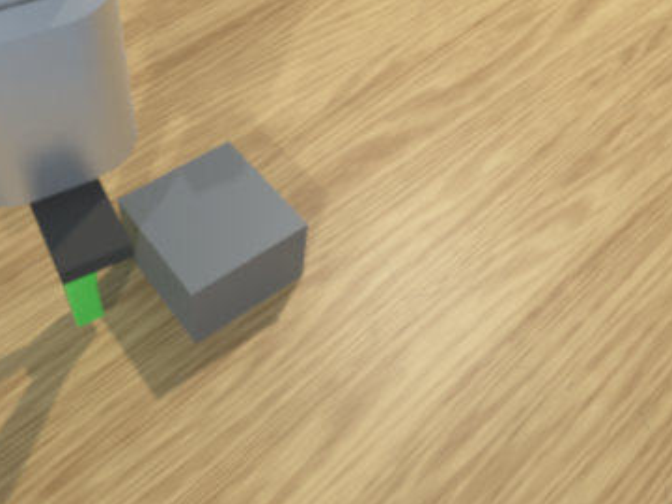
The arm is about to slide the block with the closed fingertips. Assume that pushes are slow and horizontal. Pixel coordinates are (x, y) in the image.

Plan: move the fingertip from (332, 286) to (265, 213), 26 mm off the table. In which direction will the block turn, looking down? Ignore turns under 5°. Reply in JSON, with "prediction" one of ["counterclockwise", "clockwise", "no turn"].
{"prediction": "counterclockwise"}
